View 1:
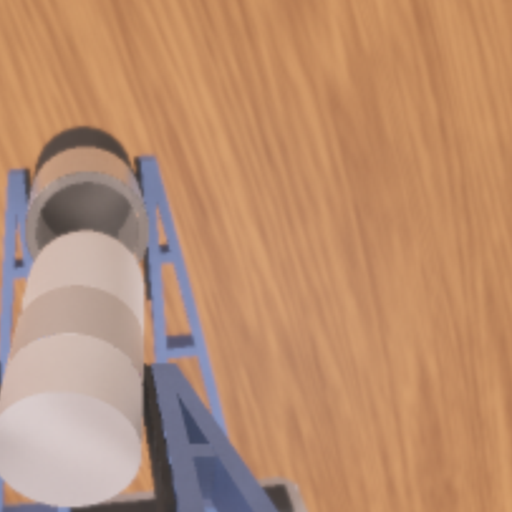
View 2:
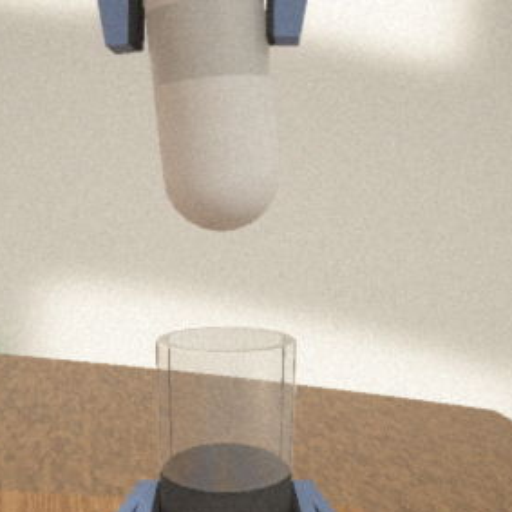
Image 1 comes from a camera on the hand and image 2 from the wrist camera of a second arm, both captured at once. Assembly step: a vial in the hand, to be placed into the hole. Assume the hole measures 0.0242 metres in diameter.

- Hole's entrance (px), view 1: (87, 232)
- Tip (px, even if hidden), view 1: (88, 261)
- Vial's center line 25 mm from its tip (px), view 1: (80, 326)
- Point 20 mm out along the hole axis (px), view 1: (88, 260)
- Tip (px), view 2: (226, 229)
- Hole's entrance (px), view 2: (226, 338)
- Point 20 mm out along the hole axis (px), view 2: (226, 240)
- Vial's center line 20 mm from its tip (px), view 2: (217, 130)
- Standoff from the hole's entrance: 22.2 mm
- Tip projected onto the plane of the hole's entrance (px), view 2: (226, 337)
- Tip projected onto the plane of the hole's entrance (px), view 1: (87, 230)
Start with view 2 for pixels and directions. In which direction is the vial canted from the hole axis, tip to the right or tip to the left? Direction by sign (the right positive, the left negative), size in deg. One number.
5.2
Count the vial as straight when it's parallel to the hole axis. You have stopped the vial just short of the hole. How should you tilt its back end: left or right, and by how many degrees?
Right, 5.2°
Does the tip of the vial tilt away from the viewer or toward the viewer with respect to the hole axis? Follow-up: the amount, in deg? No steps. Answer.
8.4 deg away
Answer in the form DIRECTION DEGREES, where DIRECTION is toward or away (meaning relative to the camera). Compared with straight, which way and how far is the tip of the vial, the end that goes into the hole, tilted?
away 8.4
